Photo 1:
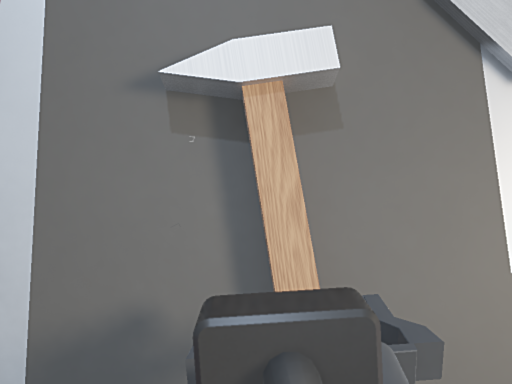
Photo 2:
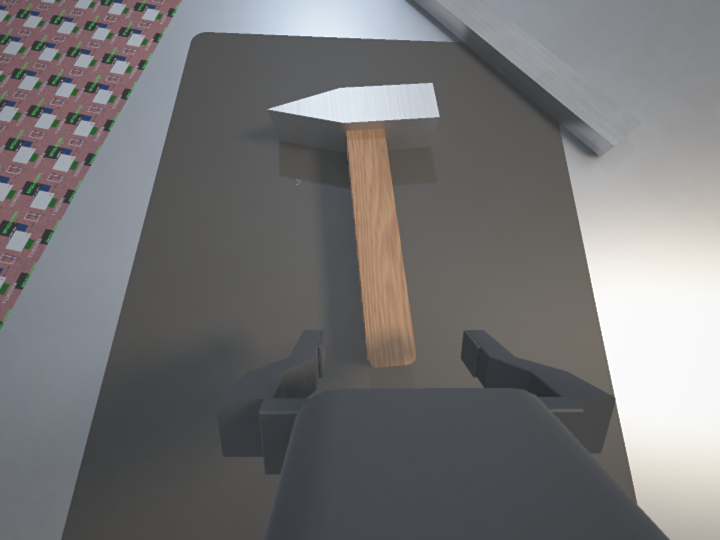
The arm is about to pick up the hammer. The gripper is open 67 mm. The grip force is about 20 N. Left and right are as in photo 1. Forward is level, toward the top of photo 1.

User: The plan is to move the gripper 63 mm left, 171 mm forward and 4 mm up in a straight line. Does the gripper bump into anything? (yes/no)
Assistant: no
